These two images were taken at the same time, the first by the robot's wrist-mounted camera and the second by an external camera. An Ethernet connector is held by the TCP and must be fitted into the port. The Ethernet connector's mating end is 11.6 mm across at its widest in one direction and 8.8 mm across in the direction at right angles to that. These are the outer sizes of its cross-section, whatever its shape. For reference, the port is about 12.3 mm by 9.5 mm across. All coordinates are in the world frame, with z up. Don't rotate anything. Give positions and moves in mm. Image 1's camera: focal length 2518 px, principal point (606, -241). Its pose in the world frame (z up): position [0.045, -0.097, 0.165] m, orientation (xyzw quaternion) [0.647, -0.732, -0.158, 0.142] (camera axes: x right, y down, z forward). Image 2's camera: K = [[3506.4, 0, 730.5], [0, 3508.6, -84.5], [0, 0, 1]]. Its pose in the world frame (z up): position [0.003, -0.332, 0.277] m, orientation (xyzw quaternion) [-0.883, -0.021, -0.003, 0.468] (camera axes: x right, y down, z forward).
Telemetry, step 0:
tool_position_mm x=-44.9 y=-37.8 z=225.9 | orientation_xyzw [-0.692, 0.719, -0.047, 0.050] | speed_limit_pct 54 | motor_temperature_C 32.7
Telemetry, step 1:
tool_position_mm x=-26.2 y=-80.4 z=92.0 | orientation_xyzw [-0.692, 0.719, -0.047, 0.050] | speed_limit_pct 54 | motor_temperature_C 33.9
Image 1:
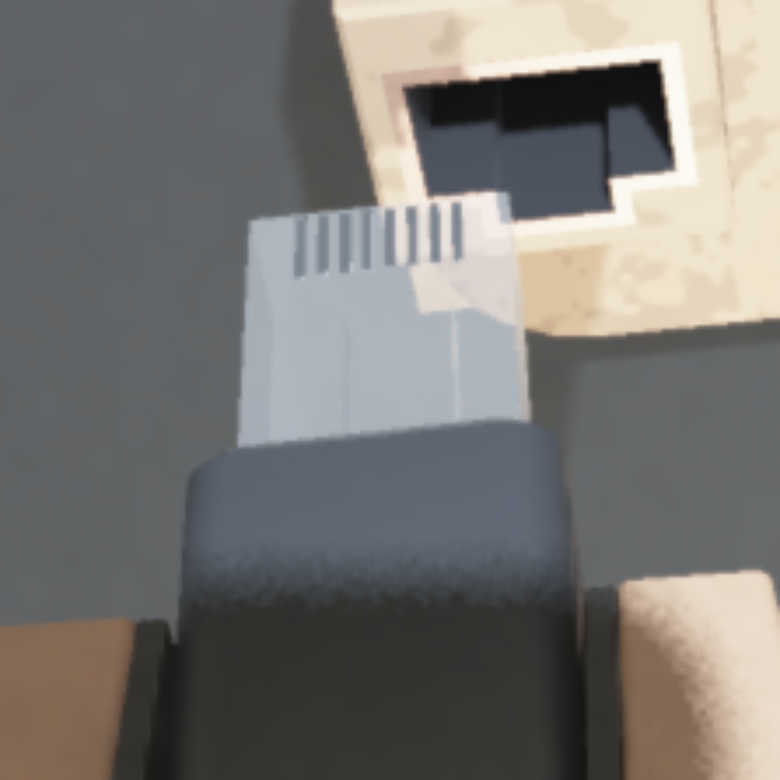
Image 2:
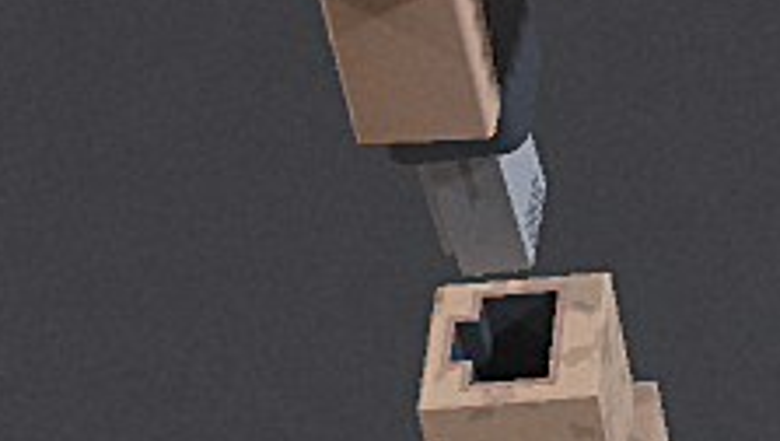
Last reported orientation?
[-0.692, 0.719, -0.047, 0.050]
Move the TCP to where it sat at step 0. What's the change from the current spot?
x=-18.7 y=42.6 z=133.9
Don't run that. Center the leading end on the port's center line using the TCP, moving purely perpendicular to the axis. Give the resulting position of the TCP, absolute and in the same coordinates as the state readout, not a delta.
x=-25.9 y=-87.5 z=92.1
